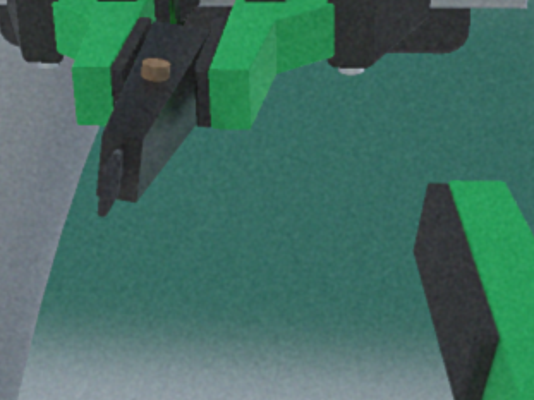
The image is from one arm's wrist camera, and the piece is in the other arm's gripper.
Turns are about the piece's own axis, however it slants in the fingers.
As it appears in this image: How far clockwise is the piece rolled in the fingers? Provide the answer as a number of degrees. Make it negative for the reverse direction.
9
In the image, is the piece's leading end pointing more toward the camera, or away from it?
toward
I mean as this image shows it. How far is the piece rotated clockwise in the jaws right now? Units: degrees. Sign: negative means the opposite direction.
9
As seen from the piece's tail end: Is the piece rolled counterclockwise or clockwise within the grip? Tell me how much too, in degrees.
9° counterclockwise
